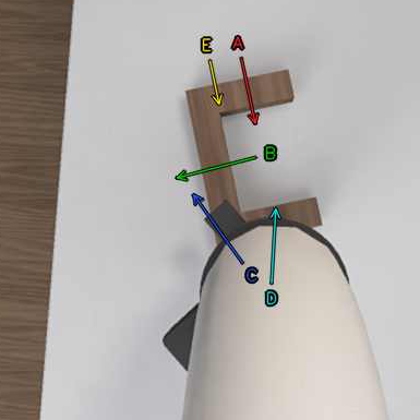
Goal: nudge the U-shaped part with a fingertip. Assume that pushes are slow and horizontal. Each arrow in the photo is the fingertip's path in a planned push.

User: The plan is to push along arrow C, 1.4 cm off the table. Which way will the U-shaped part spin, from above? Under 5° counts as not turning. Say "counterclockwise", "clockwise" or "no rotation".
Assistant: clockwise
